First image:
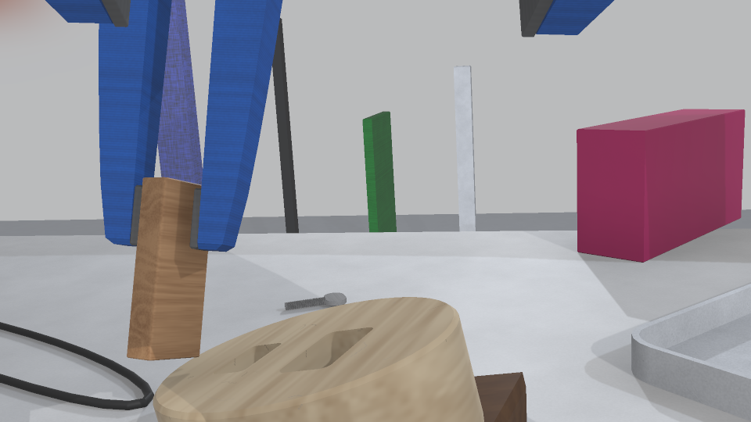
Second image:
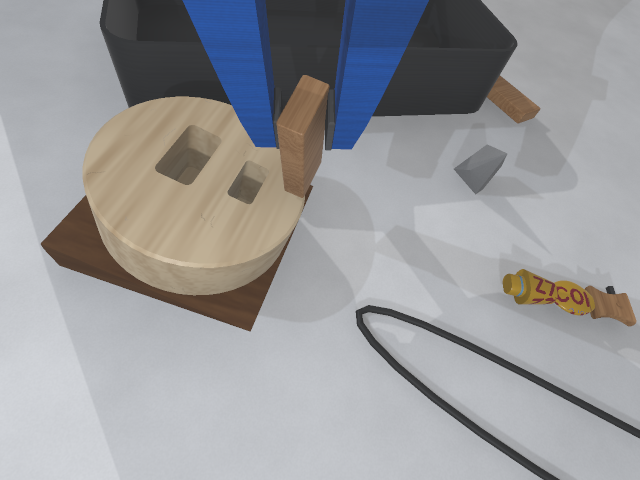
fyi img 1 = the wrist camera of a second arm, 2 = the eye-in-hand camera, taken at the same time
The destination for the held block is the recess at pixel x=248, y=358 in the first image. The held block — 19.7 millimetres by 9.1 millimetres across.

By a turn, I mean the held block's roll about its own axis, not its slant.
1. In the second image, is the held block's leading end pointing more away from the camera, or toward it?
Away
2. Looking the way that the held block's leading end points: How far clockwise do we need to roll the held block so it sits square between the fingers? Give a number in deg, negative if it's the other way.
-24
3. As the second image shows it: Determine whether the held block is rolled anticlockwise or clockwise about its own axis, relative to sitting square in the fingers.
Clockwise
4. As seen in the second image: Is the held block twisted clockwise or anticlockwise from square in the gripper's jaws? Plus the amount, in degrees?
24 degrees clockwise
